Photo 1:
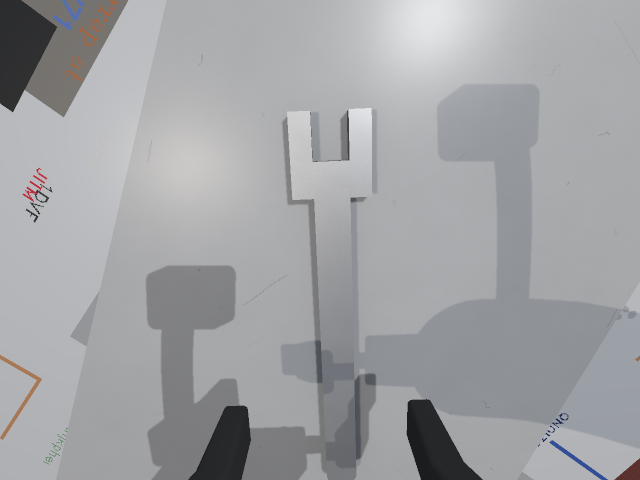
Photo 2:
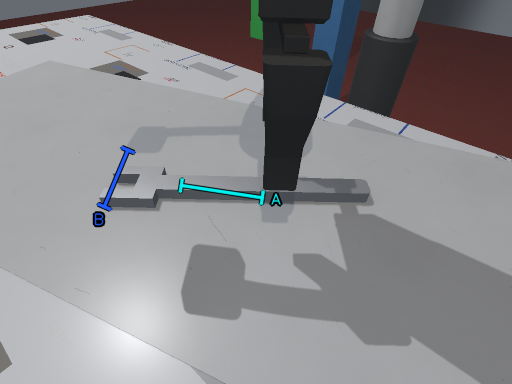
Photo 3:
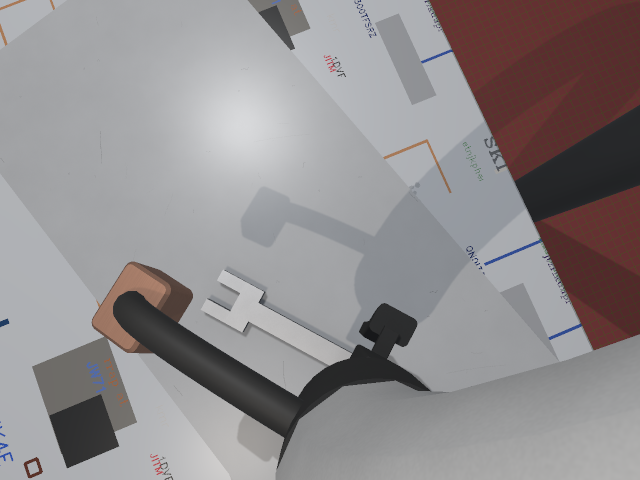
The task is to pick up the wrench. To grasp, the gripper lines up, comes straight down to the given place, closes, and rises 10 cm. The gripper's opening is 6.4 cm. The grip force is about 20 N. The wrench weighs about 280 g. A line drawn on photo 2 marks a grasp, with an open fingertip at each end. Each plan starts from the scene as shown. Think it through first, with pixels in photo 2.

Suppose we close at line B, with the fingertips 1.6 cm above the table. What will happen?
Open fingertips: (128, 150) and (104, 206)
Way in: clear.
Between the pads: nothing. They close 0.6 cm short of it.
Answer: The fingers miss it, and close on air.

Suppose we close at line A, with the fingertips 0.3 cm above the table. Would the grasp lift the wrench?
Open fingertips: (181, 185) and (262, 197)
Way in: a finger hits the wrench at (262, 191).
Answer: No
